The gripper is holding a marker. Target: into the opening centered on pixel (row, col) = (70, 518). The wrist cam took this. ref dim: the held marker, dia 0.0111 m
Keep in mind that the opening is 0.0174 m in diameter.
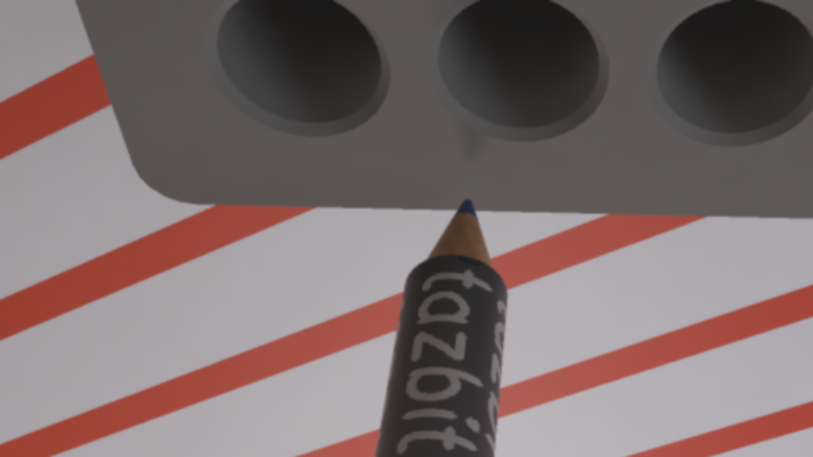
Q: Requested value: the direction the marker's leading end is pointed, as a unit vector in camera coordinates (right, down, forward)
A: [0.00, -0.71, 0.70]

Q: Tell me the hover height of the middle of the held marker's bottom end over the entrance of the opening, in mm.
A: 2.7

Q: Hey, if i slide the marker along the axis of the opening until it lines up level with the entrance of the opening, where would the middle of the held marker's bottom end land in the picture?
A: (469, 187)

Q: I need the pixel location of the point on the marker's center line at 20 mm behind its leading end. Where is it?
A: (452, 320)

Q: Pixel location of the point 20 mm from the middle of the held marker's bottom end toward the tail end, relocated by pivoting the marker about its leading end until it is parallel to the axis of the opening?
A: (453, 331)

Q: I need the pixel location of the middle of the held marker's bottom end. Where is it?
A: (467, 203)

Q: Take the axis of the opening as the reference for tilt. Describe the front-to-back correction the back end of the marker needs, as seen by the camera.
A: Leaning away from the camera

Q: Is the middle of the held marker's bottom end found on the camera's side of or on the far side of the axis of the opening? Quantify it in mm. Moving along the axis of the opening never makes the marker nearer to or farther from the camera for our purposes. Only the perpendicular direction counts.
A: 17.5 mm to the far side

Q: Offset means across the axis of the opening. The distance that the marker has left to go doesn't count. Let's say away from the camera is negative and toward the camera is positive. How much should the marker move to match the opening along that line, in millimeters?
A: +17.5 mm
